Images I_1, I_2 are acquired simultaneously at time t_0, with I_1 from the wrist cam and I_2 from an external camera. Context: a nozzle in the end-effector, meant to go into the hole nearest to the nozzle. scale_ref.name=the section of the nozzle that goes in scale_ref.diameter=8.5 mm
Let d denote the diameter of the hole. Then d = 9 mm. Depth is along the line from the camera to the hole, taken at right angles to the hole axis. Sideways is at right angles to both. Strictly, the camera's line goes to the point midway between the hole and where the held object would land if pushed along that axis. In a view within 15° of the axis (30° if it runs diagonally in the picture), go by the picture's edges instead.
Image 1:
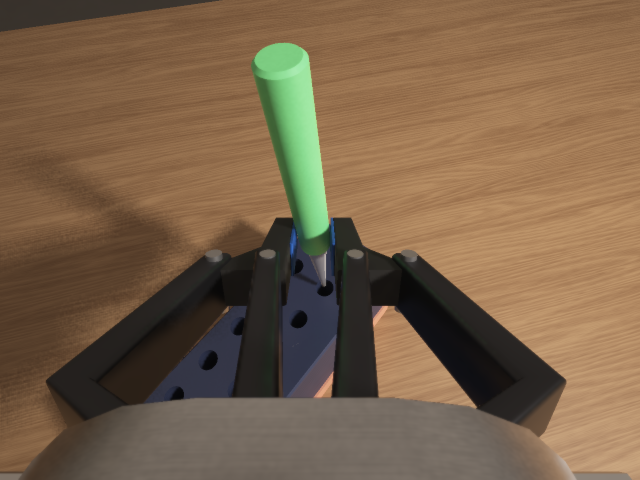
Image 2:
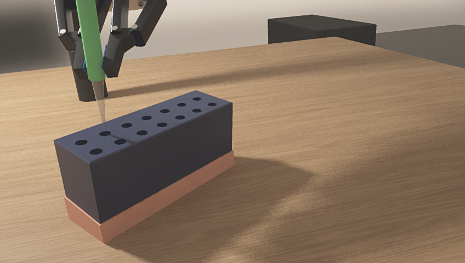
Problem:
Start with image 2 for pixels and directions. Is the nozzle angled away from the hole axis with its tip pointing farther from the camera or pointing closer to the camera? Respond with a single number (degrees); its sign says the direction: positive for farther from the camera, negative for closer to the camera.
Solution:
0
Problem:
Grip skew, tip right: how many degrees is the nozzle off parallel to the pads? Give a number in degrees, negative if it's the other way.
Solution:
-5
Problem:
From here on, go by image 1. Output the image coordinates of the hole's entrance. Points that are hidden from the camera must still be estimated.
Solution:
[324, 287]
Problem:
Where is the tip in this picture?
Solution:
[323, 285]
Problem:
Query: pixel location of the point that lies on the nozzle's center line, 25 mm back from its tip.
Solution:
[319, 261]
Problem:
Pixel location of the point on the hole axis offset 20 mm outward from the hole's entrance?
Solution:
[321, 270]
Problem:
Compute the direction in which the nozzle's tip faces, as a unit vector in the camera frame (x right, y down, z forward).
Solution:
[0.09, 0.51, 0.86]
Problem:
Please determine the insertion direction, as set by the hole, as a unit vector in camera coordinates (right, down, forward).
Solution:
[0.09, 0.51, 0.85]
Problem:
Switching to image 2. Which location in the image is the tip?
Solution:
[104, 129]
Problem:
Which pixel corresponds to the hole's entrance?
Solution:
[105, 133]
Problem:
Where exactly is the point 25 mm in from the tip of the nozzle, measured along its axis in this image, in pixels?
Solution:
[100, 99]
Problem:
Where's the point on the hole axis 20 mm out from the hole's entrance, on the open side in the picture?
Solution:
[101, 110]
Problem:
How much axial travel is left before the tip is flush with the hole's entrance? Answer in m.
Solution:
0.004 m
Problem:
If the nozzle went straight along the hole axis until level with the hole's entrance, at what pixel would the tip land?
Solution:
[105, 133]
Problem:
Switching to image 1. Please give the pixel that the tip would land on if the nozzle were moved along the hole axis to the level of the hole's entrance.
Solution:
[324, 287]
